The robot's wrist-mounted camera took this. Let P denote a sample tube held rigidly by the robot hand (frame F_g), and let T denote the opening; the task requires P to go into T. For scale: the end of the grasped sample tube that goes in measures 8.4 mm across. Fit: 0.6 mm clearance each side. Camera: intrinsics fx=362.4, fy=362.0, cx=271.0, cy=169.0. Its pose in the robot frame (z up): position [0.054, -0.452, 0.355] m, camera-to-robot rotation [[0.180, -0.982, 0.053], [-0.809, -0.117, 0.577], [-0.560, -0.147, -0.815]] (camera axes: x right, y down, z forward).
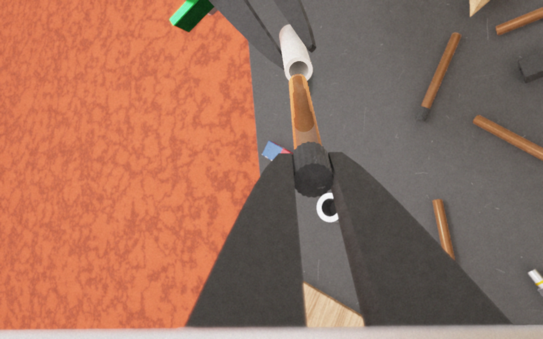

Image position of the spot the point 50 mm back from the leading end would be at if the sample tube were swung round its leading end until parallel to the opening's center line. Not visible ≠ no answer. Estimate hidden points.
(310, 138)

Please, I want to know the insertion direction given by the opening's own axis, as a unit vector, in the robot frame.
[0.61, 0.56, -0.56]

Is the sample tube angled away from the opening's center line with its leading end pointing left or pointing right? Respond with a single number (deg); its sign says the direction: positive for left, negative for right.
-1

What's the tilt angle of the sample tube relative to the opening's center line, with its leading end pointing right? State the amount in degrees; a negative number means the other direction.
1

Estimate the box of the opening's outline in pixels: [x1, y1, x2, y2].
[288, 60, 308, 79]

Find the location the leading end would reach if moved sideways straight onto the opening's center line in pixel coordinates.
(301, 80)

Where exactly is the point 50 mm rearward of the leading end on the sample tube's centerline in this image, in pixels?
(304, 126)

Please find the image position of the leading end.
(297, 82)

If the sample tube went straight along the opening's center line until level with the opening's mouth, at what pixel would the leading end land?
(295, 72)

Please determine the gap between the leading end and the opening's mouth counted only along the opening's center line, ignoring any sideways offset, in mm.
12.4 mm

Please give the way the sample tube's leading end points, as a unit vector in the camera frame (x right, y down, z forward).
[0.02, -0.51, 0.86]

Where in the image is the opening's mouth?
(298, 70)

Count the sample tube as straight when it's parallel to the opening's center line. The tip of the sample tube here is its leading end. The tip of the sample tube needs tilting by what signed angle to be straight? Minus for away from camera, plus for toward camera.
+6°

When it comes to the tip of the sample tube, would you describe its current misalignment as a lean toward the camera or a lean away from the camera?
Away

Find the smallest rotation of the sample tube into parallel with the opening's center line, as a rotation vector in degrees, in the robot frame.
[3, -5, -2]
